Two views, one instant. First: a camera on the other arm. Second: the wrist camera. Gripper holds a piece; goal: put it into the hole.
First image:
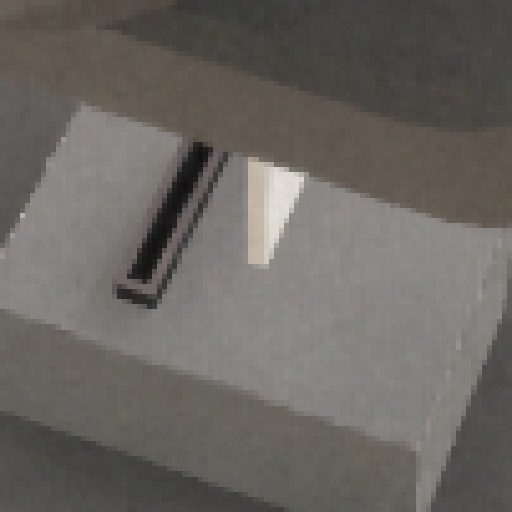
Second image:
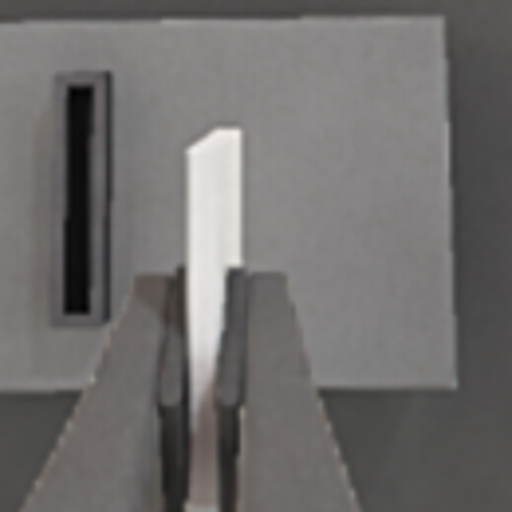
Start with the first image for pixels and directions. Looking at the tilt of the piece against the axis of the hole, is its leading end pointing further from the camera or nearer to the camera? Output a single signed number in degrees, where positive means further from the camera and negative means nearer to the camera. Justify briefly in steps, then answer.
If it were straight, the piece would be seen about 36° from end-on
It's seen about 34° from end-on
Its rear end leans 36 - 34 = 2° nearer to the camera, so its leading end points further from the camera
Answer: 2
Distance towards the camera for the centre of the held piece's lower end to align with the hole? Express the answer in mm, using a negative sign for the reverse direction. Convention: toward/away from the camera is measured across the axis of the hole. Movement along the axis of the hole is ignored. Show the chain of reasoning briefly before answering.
The first image: leading end at (291, 190), hole at (172, 207)
The second image: leading end at (230, 257), hole at (78, 198)
Let g be the gap along the axis, d the offset away from the first image's camera, and s the offset to the right in the first image
s ≈ 15.3 mm
In the first image it looks 1.3 mm out along the axis: 0.58 g + 0.81 d - 0.03 s = 1.3
In the second image it looks 10.5 mm across the axis (down is positive): -1.0 d - 0.03 s = 10.5
Solving: g = 18.3 mm, d = -11.0 mm
Answer: -11.0
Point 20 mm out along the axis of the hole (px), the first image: (167, 116)
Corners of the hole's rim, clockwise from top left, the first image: (196, 134), (217, 140), (148, 284), (125, 277)
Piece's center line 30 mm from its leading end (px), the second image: (205, 322)
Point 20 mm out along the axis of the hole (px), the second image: (35, 215)
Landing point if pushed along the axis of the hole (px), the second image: (243, 235)
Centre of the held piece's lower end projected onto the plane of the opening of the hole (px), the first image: (290, 273)
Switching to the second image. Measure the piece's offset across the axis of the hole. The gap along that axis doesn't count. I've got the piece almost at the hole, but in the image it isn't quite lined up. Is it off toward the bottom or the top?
bottom
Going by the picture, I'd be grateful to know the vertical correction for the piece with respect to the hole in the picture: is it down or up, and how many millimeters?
Up, 4.0 mm
